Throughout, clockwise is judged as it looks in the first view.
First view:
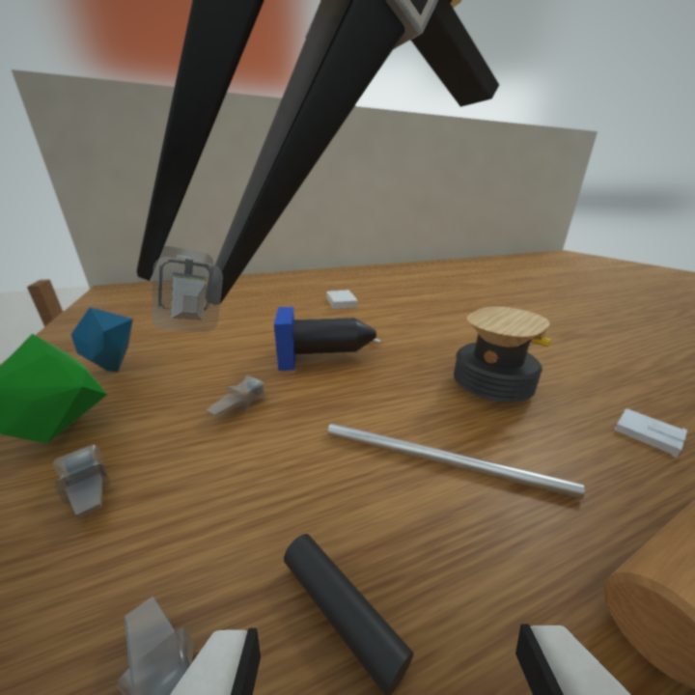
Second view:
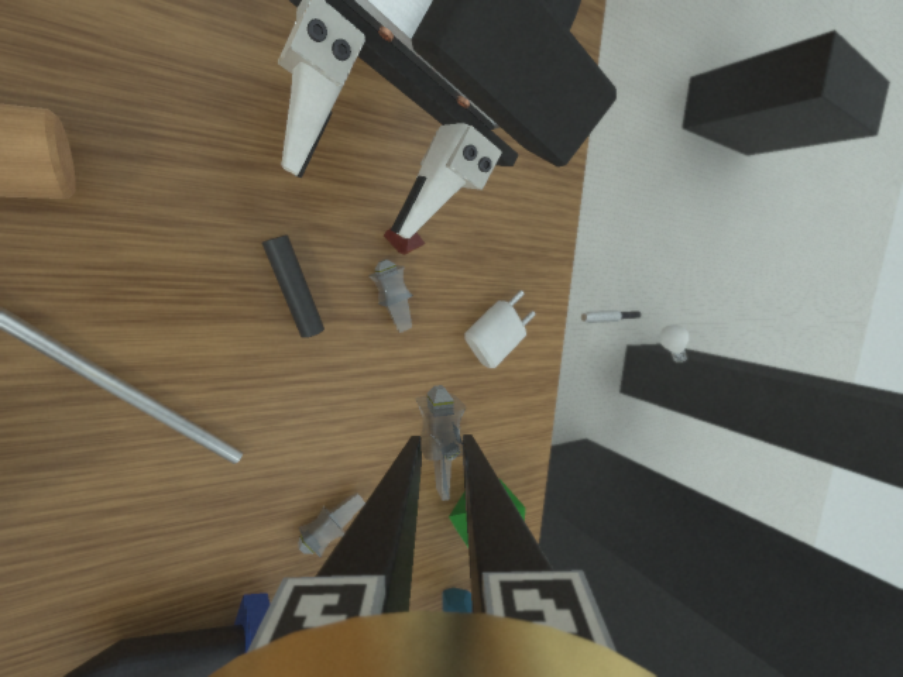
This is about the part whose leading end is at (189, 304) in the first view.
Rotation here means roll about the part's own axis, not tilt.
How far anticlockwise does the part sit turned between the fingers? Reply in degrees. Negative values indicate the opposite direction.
16
